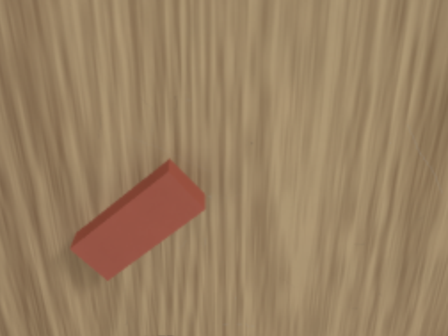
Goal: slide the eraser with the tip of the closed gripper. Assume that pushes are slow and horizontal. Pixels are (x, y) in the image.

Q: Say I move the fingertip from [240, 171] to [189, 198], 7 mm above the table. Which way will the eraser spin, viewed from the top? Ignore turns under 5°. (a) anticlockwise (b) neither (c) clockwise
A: b
